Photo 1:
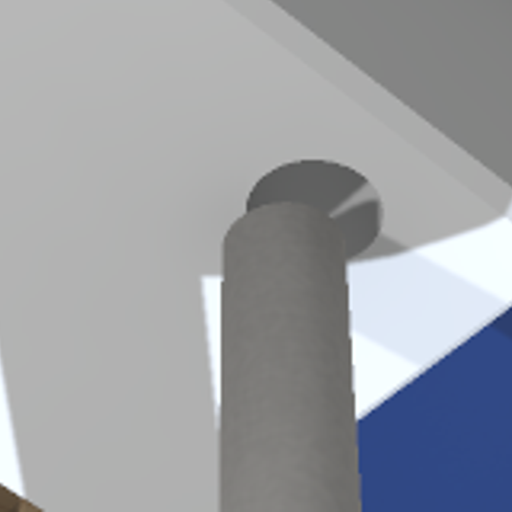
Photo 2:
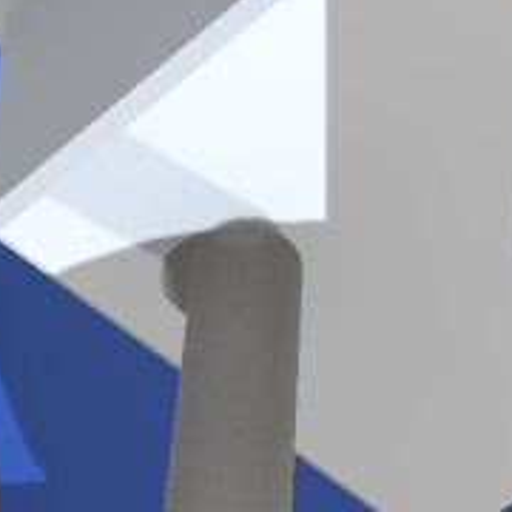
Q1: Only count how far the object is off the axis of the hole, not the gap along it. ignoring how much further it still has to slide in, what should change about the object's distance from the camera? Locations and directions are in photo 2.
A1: make it farther

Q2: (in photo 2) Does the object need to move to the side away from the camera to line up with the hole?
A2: Yes

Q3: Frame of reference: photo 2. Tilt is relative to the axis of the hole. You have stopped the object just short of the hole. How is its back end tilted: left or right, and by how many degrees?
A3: Left, 4.2°

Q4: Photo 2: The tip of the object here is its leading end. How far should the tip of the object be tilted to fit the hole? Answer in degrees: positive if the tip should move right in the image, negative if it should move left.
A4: -4.2°

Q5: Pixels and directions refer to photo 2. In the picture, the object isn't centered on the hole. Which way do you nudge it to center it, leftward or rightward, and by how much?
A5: Leftward, 2.3 mm

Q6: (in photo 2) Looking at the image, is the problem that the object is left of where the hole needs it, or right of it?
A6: It's right of it.

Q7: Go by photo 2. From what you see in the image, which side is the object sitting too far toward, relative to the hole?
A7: The right
